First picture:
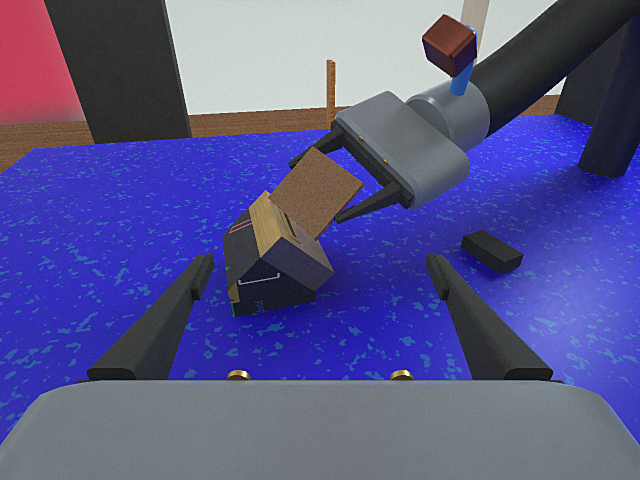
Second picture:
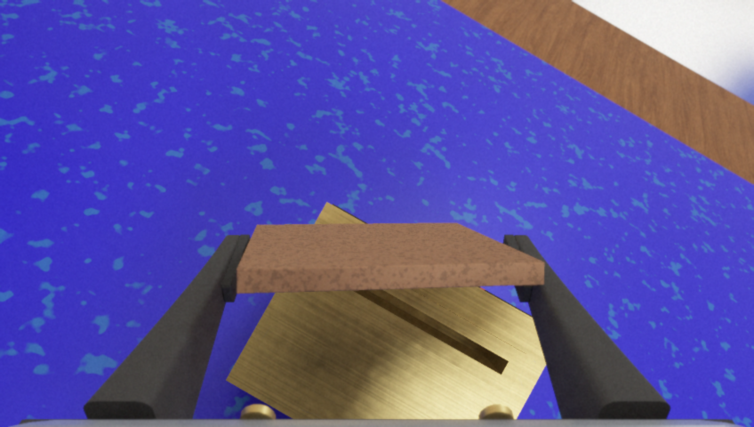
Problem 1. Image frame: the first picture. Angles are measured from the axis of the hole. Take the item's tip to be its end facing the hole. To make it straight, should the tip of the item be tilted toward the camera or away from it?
The tip should be tilted 12° away from the camera.
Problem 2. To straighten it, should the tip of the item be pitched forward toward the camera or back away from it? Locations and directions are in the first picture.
The tip should be pitched back away from the camera.
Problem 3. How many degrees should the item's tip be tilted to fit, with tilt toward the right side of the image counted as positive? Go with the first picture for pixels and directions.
-3°
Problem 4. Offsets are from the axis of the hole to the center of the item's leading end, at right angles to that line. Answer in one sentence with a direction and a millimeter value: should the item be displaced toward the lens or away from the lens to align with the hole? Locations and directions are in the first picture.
It should be displaced 36 mm away from the lens.
